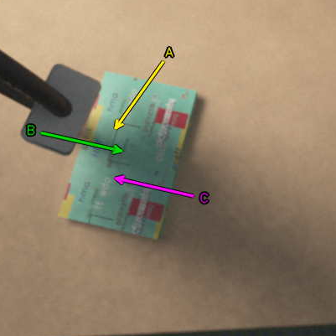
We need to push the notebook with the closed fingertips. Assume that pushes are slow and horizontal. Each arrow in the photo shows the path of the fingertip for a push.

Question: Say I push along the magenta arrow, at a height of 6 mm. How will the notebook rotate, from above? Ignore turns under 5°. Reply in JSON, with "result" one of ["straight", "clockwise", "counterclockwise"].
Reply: {"result": "clockwise"}
